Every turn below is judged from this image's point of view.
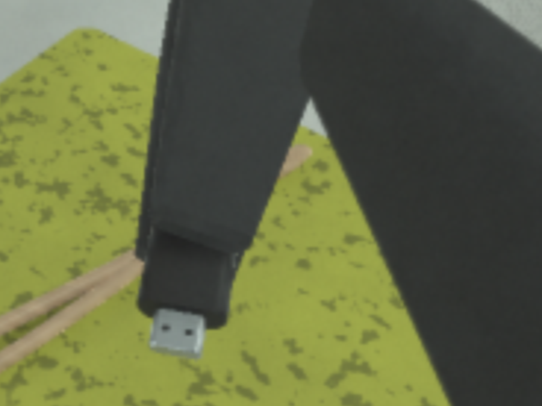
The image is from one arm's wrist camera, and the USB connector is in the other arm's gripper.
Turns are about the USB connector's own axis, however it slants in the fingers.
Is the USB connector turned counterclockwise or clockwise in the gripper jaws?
counterclockwise

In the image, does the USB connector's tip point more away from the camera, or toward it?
toward
